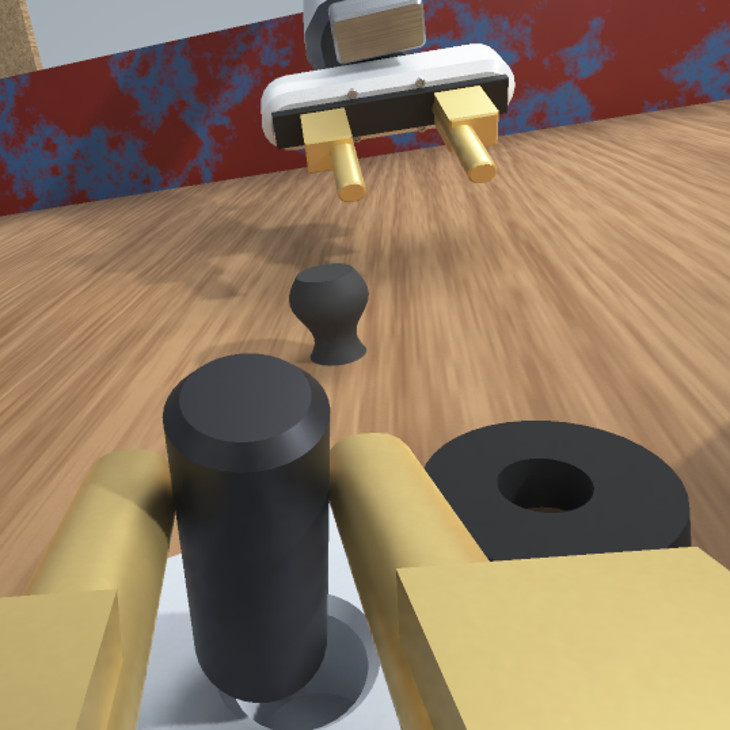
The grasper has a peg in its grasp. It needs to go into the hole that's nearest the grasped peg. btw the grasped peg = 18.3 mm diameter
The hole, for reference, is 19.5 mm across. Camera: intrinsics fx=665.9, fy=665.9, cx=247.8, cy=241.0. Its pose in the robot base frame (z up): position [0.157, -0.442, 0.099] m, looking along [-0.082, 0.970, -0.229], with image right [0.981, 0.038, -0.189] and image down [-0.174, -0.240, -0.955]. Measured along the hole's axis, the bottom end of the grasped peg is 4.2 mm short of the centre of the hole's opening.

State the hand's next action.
Swing the peg's rear end 5.9° left and 15.2° to the far side, pivoting on its tip. Shift the peg 4.4 mm right. Then push it straight in.
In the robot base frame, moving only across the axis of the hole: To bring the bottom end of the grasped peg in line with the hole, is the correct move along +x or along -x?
+x
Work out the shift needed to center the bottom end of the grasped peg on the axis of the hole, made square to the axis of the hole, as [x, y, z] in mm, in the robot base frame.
[4.3, 1.0, 0.0]
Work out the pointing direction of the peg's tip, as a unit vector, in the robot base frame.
[-0.15, 0.24, -0.96]
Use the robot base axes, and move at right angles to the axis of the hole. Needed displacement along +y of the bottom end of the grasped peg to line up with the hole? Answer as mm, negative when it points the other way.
1.0
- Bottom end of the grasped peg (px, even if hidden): (260, 640)
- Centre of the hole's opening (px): (296, 654)
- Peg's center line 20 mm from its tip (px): (254, 543)
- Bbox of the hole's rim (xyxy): [229, 601, 366, 720]
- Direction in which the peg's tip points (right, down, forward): [0.05, 0.88, 0.46]
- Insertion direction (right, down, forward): [0.19, 0.95, 0.23]
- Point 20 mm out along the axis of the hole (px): (271, 533)
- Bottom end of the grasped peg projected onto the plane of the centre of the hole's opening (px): (266, 664)
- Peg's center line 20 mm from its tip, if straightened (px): (233, 516)
